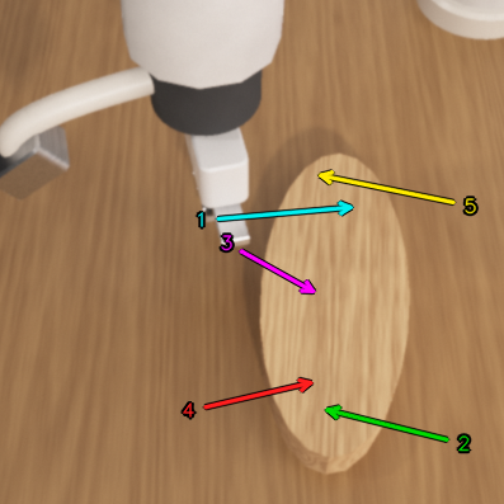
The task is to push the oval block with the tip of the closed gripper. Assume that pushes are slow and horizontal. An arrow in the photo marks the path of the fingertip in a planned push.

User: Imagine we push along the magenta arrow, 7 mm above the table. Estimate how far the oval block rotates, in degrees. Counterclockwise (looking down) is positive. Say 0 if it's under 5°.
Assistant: 0
